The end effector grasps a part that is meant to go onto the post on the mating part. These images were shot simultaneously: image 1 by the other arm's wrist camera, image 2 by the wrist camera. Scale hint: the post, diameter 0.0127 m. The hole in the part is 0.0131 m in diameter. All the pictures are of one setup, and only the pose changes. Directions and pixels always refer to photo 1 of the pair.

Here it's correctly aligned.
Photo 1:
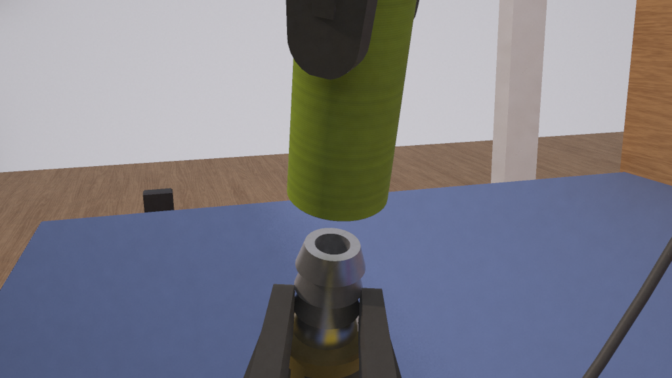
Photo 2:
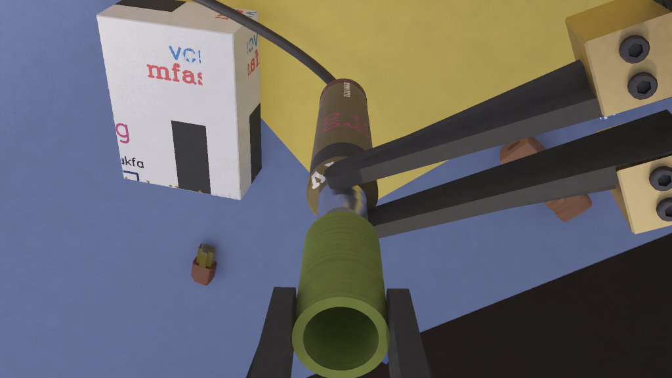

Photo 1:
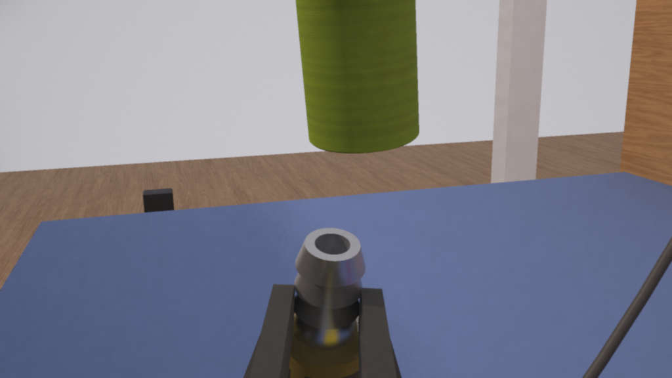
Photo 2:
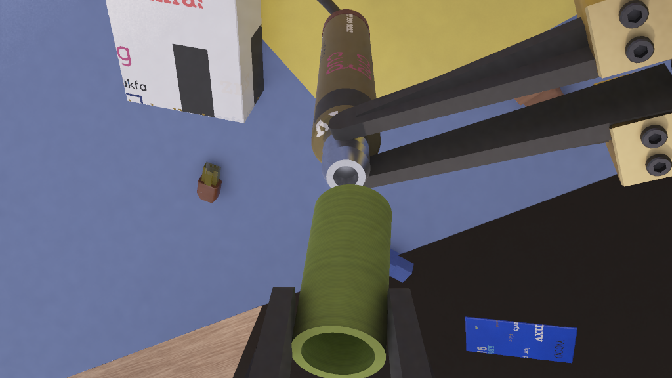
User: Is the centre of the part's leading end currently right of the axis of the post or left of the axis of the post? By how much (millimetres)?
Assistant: right, 3.3 mm
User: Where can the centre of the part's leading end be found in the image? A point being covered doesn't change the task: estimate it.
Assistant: (363, 136)
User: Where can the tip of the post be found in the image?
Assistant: (332, 243)

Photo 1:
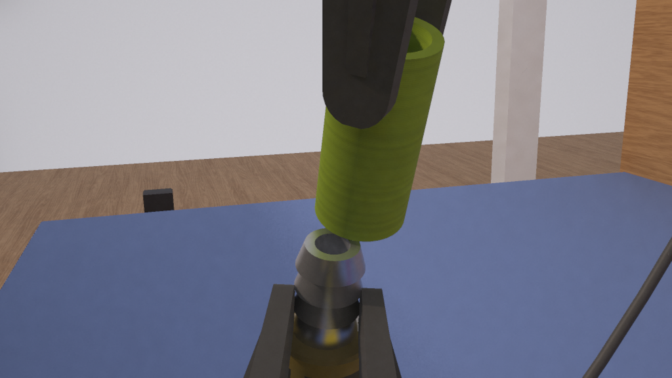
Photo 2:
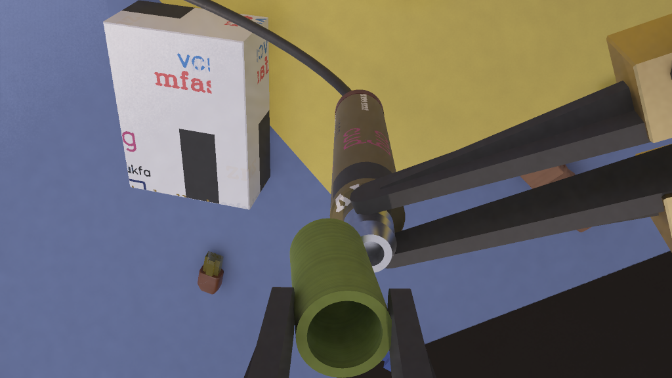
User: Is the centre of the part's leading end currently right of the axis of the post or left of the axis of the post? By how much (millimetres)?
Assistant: right, 4.2 mm
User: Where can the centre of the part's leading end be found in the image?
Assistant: (359, 211)
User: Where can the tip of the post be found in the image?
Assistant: (332, 243)

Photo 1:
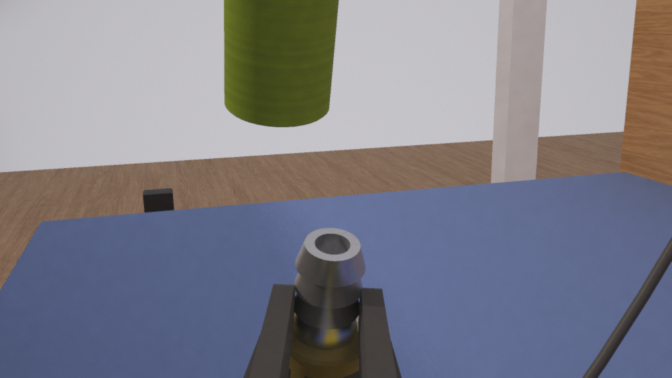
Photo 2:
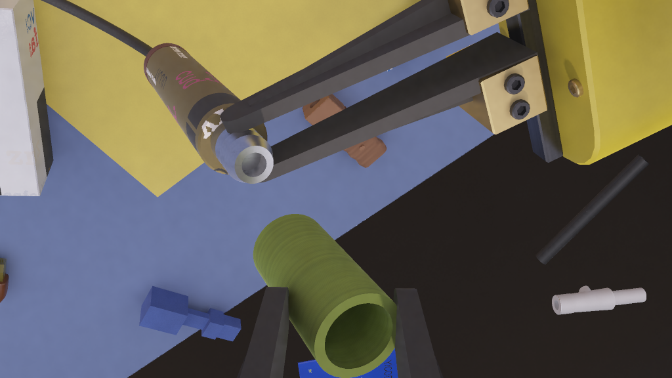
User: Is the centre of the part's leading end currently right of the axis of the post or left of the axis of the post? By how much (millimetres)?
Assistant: left, 10.8 mm
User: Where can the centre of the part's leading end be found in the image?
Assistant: (277, 104)
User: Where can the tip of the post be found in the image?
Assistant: (332, 243)

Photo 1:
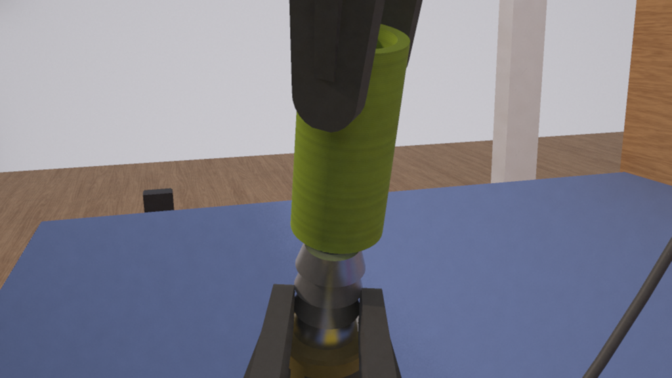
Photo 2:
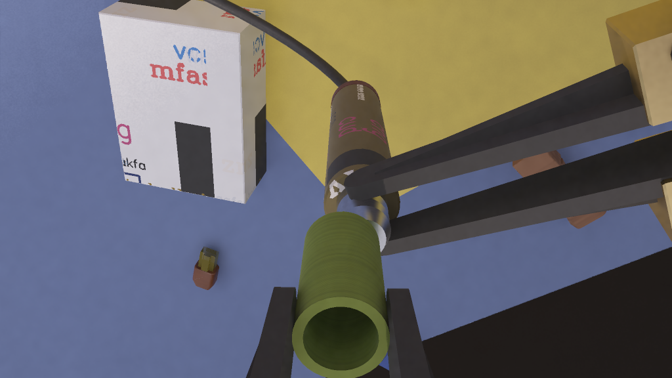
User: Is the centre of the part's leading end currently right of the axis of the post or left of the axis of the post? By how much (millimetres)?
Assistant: right, 0.4 mm
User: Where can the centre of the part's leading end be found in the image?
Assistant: (336, 227)
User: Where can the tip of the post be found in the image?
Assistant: (332, 243)
